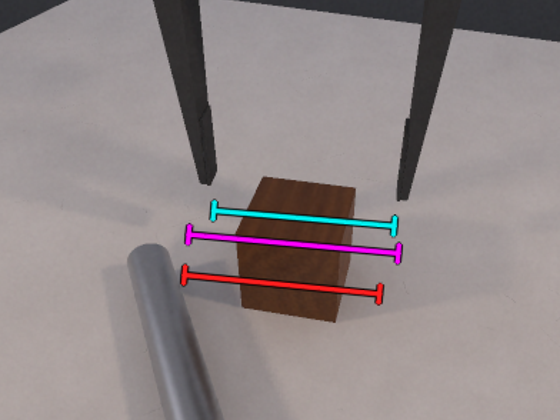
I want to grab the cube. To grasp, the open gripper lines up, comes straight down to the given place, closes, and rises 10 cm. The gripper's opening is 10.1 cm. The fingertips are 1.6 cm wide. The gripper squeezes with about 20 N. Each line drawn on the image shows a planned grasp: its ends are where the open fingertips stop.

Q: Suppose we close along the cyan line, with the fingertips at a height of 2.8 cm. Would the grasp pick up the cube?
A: Yes
